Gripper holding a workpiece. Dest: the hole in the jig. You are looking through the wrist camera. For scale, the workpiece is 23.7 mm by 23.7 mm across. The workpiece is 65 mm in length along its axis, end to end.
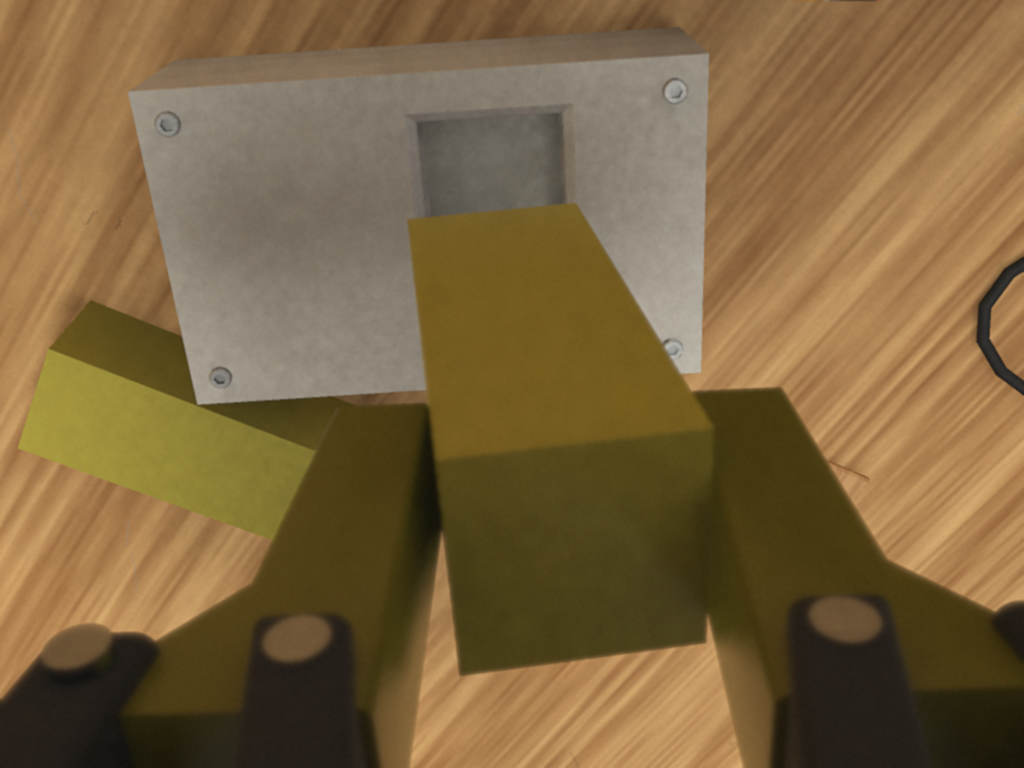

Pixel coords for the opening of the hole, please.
[494, 191]
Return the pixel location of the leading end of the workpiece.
[497, 289]
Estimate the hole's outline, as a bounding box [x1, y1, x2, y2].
[415, 115, 568, 263]
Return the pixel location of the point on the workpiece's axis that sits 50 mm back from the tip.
[553, 470]
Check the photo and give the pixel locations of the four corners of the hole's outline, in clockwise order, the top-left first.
[415, 124], [563, 115], [568, 254], [429, 263]
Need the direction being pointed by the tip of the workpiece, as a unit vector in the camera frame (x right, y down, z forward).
[-0.13, -0.45, 0.89]
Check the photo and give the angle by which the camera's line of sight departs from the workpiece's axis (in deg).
23°
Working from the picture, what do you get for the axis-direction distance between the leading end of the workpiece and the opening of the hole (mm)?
33.6 mm
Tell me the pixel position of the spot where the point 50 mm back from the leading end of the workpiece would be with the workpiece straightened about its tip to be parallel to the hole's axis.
[503, 473]
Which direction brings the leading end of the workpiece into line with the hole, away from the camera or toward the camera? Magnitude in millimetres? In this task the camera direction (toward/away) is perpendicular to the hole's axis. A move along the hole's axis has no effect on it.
Toward, 4.5 mm
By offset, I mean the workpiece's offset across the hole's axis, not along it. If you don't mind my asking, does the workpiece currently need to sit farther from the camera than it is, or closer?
closer
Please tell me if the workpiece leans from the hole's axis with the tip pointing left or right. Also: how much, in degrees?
Left, 6°
